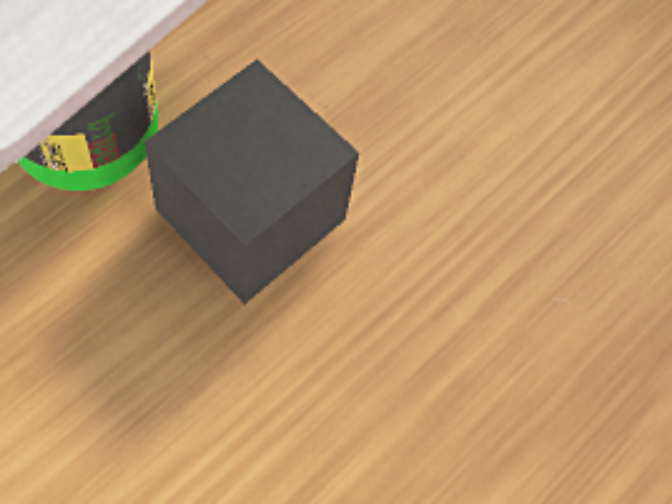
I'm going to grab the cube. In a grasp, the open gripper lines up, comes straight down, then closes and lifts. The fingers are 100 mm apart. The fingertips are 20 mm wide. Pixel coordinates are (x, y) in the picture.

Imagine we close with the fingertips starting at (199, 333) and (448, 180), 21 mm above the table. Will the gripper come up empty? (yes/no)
yes
